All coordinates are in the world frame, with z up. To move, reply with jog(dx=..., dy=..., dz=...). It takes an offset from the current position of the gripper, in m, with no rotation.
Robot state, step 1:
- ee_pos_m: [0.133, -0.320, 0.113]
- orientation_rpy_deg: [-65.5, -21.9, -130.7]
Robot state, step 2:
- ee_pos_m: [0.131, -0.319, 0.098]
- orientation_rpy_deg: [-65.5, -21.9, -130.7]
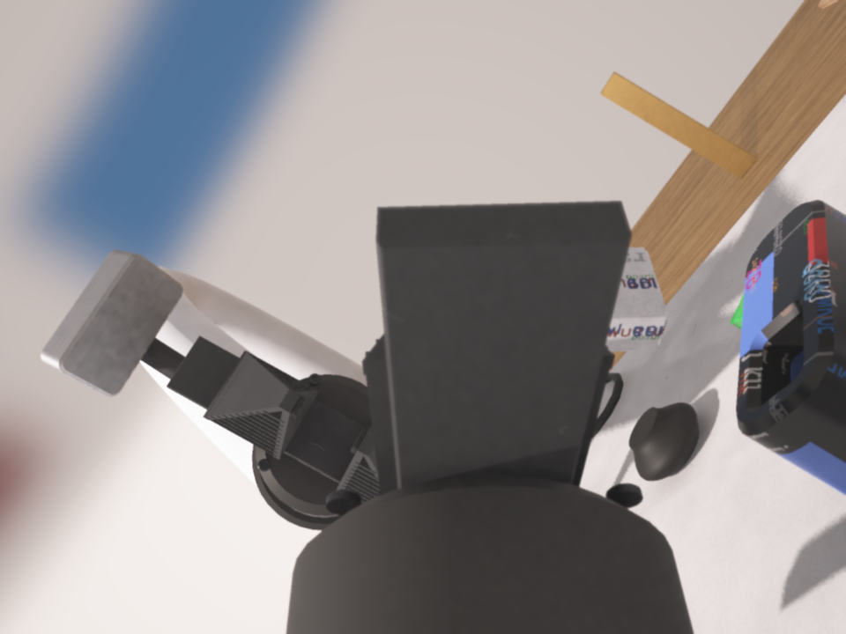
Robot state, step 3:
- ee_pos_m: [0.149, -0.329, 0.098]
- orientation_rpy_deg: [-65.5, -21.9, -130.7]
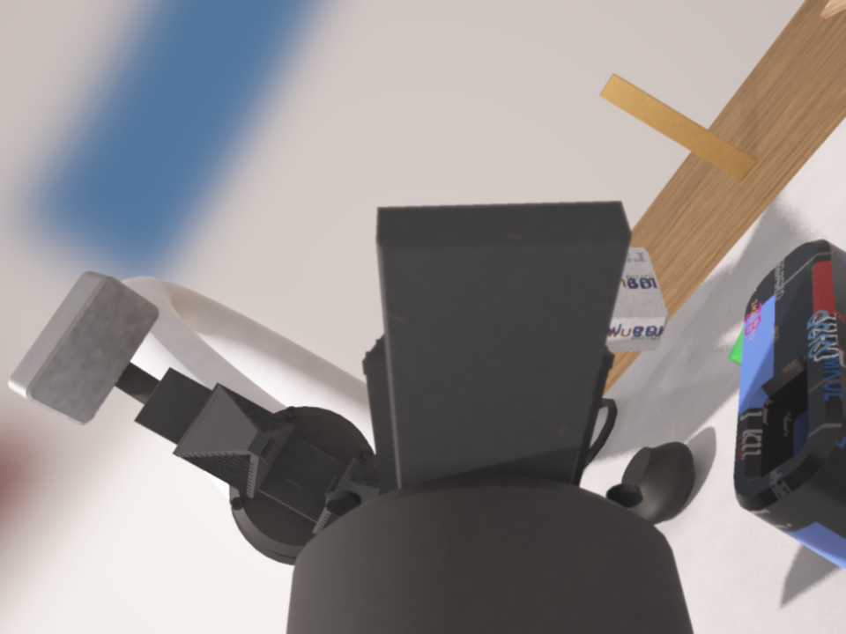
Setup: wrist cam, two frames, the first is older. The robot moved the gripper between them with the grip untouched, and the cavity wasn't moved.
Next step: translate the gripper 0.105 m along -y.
jog(dx=0.000, dy=-0.105, dz=0.000)
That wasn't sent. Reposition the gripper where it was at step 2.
jog(dx=-0.018, dy=0.010, dz=0.000)
